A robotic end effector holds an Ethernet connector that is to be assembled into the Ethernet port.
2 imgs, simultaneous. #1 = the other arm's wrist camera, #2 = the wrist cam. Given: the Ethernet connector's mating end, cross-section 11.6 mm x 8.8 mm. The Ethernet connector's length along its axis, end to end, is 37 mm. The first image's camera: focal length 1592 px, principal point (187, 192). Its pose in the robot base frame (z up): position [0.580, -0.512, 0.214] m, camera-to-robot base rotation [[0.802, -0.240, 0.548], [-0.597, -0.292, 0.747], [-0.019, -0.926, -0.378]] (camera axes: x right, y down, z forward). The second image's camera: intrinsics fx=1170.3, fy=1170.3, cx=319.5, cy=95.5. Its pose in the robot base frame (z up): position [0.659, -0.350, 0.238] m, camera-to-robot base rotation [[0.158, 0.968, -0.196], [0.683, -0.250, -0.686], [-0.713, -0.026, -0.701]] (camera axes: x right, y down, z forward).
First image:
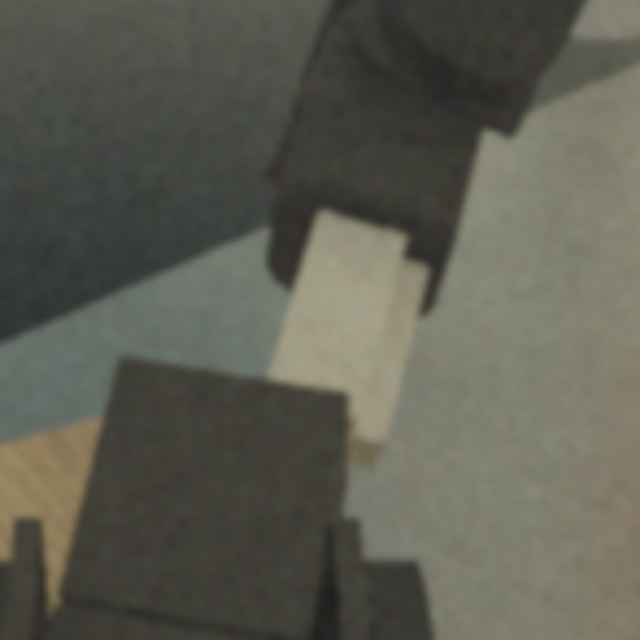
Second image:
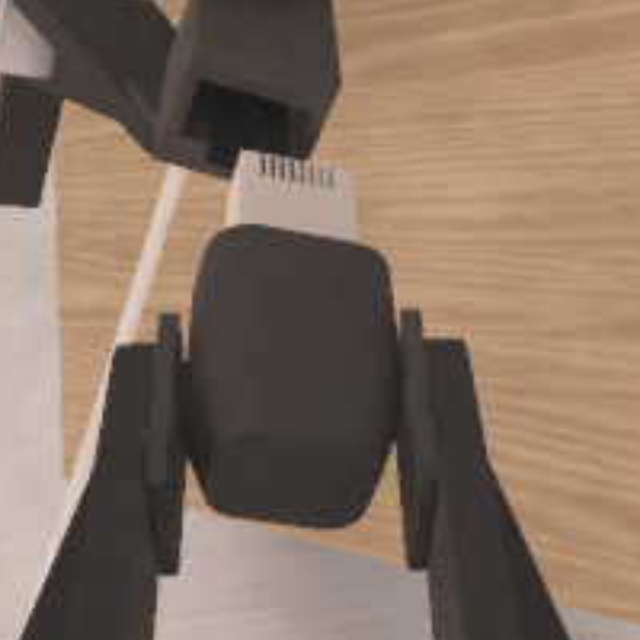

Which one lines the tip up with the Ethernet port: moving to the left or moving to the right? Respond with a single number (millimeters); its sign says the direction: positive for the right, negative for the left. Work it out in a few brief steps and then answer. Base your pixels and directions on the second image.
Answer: Tip at (289, 183), Ethernet port at (245, 124)
Gap along the axis ≈ 2.4 mm
Pushed straight in, it lands at (288, 170)
Its miss has a component of 42.7 px to the right
Scale that way ≈ 9.62 px/mm
Offset = 42.7 / 9.62 = 4.4 mm
=> -4.4
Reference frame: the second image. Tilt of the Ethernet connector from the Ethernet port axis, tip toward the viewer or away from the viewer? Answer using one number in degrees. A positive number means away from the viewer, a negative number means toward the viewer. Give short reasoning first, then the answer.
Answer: If it were straight, the Ethernet connector would be seen about 33° from end-on
It's seen about 38° from end-on
Its rear end leans 38 - 33 = 5° away from the viewer, so its tip points toward the viewer
=> -5
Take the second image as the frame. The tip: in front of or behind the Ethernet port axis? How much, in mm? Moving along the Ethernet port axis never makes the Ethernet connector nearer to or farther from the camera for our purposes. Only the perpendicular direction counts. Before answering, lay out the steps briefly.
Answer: The second image: tip at (289, 183), Ethernet port at (245, 124)
The first image: tip at (303, 437), Ethernet port at (239, 422)
Let g be the gap along the axis, d the offset away from the second image's camera, and s the offset to the right in the second image
s ≈ 4.4 mm
In the second image it looks 6.0 mm out along the axis: 0.51 g + 0.86 d - 0.03 s = 6.0
In the first image it looks 0.0 mm out along the axis: 0.92 g - 0.08 d - 0.39 s = 0.0
Solving: g = 2.4 mm, d = 5.7 mm
=> 5.7 mm behind
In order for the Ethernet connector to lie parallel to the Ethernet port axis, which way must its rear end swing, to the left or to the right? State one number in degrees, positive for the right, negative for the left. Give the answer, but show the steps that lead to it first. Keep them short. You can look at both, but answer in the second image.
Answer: Tip at (289, 183)
30 mm back along its center line: (291, 410)
If it were straight, that would be at (296, 387)
The difference has a component of 4.4 px to the left
At about 12.24 px/mm, that's 4.4 / 12.24 = 0.4 mm
Its rear end leans asin(0.4 / 30) = 1° that way, so its tip points to the right
=> 1
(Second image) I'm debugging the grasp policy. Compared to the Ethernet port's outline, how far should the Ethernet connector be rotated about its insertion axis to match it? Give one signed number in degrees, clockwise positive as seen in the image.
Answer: 6°
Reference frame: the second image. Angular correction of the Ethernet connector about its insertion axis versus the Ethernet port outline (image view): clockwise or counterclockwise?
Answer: clockwise
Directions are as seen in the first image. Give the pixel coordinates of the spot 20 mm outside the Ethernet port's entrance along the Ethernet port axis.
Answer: (291, 175)
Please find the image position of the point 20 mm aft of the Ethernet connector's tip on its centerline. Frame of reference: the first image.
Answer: (369, 207)
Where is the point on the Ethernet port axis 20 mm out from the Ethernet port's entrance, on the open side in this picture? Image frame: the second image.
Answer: (242, 239)
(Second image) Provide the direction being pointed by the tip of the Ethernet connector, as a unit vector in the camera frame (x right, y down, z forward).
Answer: [-0.03, -0.56, 0.83]
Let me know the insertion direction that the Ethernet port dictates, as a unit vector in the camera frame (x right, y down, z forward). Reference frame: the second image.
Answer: [-0.04, -0.49, 0.87]
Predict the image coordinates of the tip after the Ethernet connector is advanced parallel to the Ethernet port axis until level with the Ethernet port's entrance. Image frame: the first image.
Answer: (297, 468)
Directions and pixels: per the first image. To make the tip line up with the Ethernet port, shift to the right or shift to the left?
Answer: left
